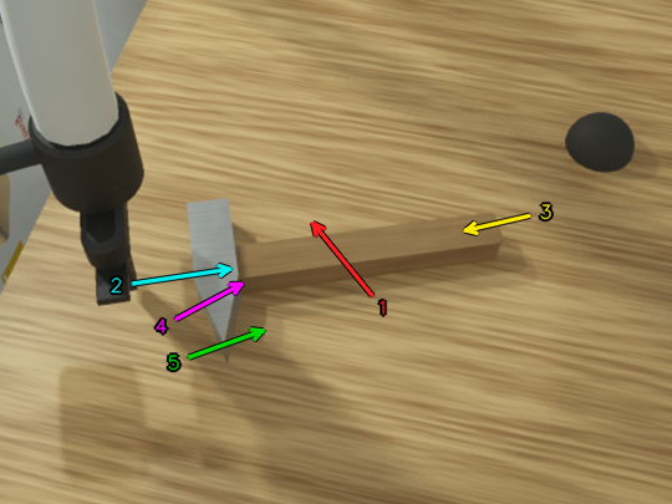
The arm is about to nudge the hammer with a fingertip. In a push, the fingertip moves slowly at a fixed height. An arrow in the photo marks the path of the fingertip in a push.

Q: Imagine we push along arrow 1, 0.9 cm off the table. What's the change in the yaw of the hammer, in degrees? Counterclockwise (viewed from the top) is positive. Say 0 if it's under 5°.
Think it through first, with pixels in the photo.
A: The push goes from (371, 294) to (313, 223).
In the photo, it goes mostly up.
The center of mass is at (230, 264). Projected to the push's height, it's at (231, 268).
The push's line passes right of the center of mass.
Pushing up, right of the center of mass, turns it counterclockwise.
Answer: 34
